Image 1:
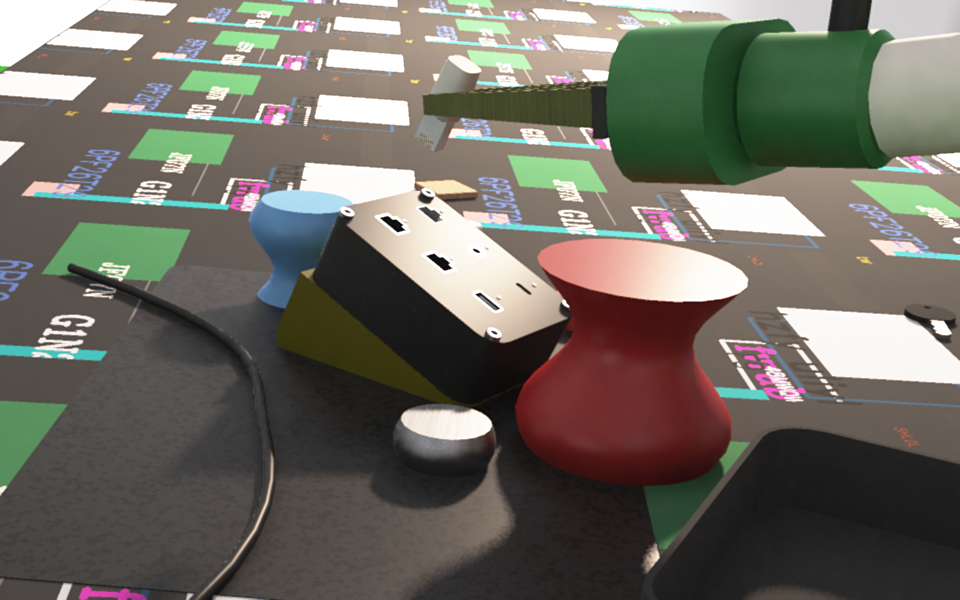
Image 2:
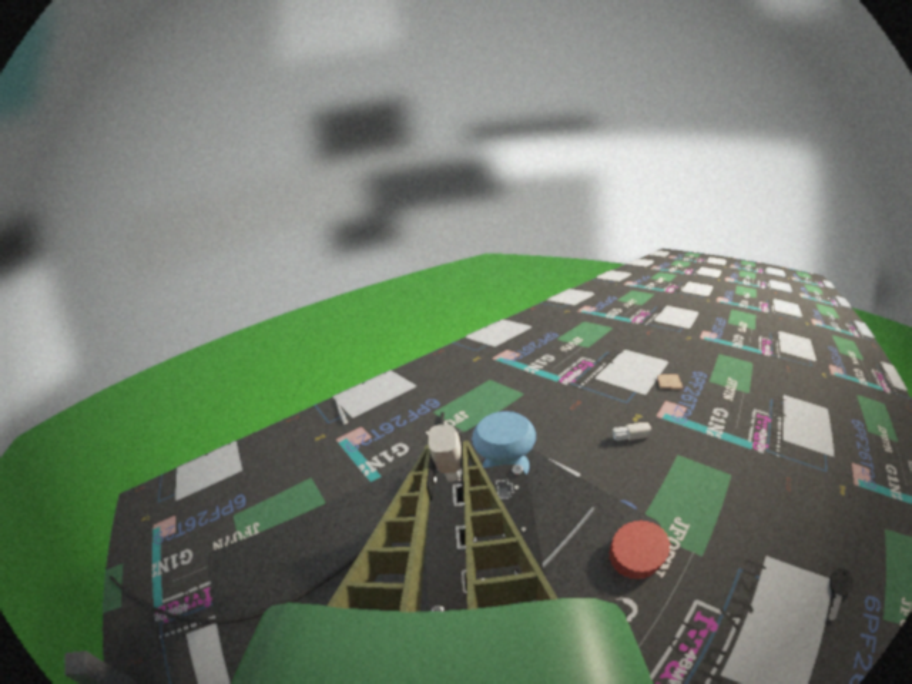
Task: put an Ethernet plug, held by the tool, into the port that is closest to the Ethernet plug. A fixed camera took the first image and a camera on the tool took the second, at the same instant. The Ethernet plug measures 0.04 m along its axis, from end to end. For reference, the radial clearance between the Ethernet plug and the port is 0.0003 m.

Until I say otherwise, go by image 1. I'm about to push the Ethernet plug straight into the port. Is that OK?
Yes. It's lined up and straight, so push it straight in.
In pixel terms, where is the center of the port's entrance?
(392, 224)
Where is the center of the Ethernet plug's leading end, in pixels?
(428, 143)
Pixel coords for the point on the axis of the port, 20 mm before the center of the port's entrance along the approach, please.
(409, 186)
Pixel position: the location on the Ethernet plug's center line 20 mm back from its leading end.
(446, 104)
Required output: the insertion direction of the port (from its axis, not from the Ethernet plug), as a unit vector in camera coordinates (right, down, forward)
[-0.39, 0.78, 0.48]
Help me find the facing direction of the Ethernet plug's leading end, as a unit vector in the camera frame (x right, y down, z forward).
[-0.40, 0.78, 0.48]
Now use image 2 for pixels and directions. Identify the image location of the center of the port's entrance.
(460, 494)
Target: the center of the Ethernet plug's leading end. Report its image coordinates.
(453, 470)
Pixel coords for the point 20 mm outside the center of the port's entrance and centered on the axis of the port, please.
(457, 484)
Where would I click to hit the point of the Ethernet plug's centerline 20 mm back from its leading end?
(448, 456)
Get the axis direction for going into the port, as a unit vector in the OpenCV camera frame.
[0.11, 0.70, 0.71]
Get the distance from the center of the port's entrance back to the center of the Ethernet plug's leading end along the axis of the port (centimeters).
4.23
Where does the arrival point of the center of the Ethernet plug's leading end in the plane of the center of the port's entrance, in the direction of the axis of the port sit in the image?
(460, 494)
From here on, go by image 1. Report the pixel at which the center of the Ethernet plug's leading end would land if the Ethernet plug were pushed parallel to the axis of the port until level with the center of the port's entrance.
(392, 223)
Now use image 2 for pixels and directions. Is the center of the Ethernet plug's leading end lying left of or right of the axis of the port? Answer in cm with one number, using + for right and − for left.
0.01
